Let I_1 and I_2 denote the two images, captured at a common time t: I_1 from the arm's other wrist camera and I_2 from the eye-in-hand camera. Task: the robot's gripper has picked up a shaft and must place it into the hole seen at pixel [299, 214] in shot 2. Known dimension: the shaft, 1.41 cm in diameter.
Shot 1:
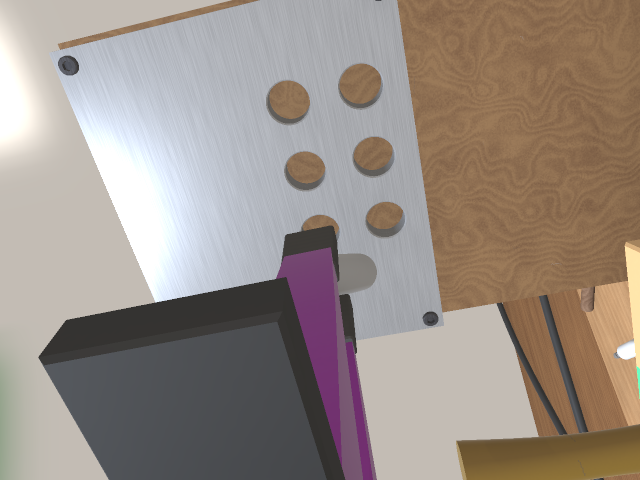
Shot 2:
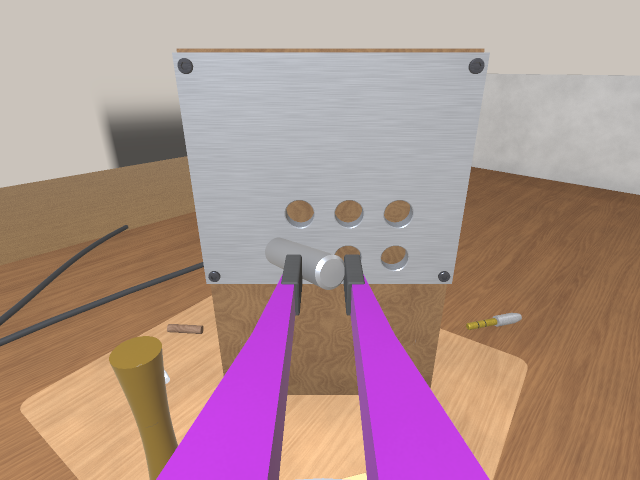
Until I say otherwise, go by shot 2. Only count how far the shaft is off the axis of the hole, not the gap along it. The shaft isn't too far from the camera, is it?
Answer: Yes, it is.
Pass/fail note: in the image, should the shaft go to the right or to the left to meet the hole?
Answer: To the right
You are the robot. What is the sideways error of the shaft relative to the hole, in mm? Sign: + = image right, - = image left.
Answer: -7.8 mm
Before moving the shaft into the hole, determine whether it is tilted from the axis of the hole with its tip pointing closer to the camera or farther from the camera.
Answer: Farther
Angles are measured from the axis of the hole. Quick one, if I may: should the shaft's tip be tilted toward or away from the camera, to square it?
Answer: Toward
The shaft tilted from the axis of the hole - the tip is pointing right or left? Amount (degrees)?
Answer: 25.7° left
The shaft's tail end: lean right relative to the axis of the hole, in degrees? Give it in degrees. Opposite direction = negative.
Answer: 25.7
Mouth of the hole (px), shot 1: (320, 232)
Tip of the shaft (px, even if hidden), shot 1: (359, 272)
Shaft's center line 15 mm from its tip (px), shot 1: (348, 273)
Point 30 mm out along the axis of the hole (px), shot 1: (319, 269)
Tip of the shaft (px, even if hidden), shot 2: (276, 250)
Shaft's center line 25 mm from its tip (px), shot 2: (298, 259)
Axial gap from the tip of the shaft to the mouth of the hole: 17.8 mm
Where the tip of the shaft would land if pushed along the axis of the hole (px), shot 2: (280, 236)
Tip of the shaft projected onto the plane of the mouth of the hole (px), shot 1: (357, 250)
